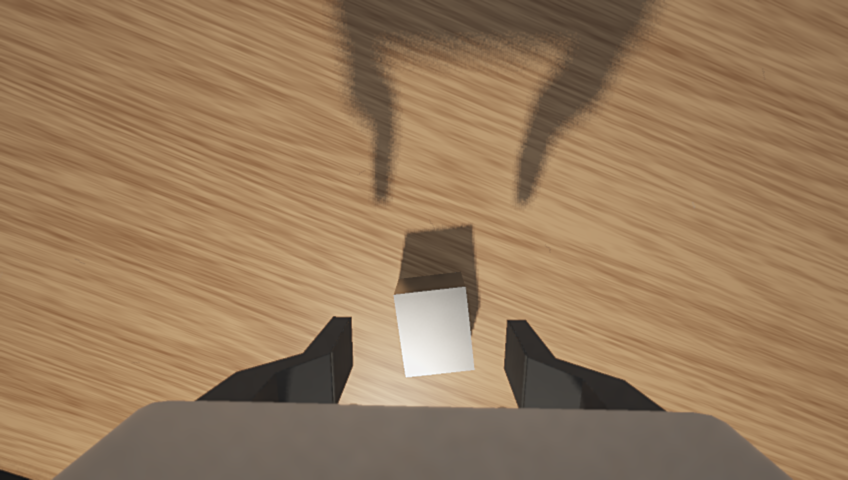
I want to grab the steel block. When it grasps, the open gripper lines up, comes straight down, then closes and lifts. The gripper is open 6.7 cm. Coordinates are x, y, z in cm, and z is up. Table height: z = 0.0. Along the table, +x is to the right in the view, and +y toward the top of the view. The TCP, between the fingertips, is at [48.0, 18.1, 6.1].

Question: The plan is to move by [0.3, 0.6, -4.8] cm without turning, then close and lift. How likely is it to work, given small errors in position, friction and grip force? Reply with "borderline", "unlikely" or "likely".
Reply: likely

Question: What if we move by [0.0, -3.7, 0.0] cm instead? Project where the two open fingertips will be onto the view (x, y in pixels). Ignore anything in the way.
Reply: [356, 413] and [501, 417]

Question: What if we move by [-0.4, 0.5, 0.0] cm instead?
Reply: [343, 331] and [497, 334]

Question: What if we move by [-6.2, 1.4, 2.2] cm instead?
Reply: [170, 334] and [350, 337]

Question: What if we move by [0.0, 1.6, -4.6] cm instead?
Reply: [370, 274] and [488, 276]

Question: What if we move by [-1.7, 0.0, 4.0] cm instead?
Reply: [271, 402] and [478, 407]

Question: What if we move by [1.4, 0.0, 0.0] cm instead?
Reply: [385, 341] and [537, 344]

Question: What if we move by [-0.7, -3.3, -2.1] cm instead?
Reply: [350, 379] and [478, 382]

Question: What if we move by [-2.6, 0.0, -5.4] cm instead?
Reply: [330, 295] and [441, 297]
